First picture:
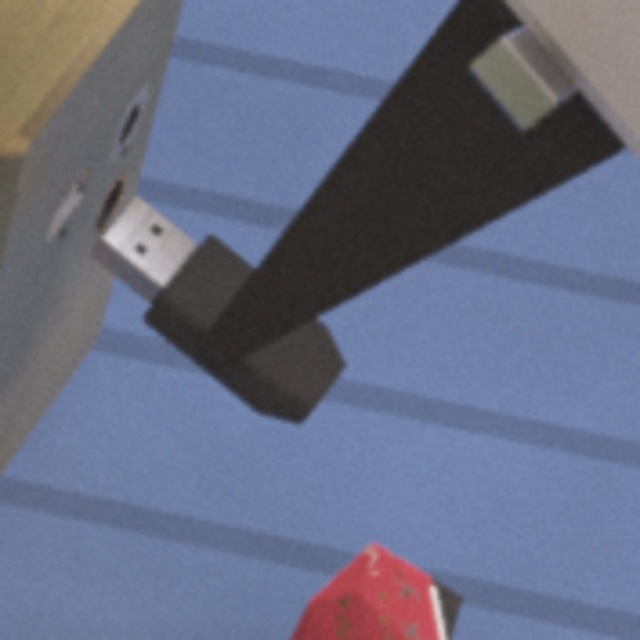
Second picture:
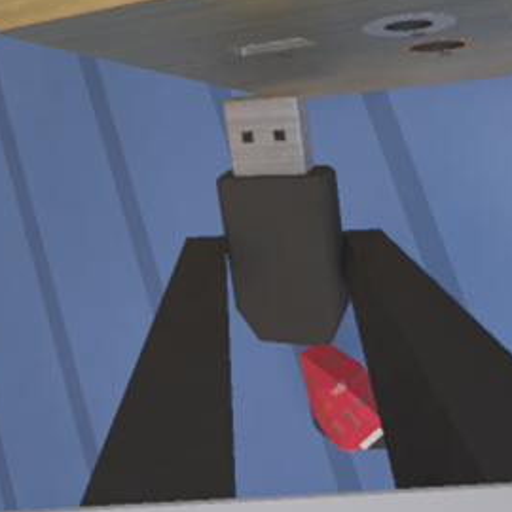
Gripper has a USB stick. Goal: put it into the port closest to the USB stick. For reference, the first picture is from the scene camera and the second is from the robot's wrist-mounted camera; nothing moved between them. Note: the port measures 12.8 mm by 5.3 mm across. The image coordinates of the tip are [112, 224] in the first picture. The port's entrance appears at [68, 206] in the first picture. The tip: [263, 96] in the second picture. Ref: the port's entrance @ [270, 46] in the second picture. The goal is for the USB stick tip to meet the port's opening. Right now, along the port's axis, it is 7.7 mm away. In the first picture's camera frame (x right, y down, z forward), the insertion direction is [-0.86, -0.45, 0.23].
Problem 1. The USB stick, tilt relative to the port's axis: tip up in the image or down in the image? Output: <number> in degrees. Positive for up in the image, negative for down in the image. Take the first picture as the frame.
14.0
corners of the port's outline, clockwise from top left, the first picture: [89, 168], [83, 194], [46, 244], [52, 218]
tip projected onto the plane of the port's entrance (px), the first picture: [66, 203]
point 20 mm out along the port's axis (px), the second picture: [276, 176]

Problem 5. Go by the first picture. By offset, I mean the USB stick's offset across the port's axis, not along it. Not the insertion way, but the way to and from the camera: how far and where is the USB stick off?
2 mm too close to the camera
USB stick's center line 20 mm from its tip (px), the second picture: [280, 220]

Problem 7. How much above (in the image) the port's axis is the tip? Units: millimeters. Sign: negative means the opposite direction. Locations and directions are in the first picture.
0
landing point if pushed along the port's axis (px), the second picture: [261, 46]
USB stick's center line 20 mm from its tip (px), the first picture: [216, 308]
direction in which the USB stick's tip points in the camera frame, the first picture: [-0.78, -0.63, 0.01]

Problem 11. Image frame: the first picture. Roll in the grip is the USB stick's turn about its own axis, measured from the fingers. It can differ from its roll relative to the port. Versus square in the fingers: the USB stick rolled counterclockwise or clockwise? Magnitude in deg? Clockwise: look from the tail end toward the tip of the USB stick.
25.9° counterclockwise

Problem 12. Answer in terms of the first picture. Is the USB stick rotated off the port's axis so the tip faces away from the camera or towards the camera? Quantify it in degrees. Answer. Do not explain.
10.4° towards

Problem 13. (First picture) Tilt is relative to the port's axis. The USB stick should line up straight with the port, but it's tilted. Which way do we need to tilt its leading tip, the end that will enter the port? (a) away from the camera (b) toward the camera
a
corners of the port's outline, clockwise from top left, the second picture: [226, 49], [302, 37], [315, 43], [242, 55]
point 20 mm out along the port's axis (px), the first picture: [187, 260]

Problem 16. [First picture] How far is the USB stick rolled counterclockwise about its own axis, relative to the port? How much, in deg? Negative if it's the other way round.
-3.3

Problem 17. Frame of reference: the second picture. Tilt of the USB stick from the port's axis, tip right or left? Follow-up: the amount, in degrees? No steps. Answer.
5.1° left

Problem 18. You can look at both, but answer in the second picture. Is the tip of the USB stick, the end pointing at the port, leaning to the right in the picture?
No

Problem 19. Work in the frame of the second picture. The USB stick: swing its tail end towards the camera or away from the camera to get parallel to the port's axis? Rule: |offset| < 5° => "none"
towards

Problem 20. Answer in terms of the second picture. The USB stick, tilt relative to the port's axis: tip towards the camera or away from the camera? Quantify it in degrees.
16.6° towards
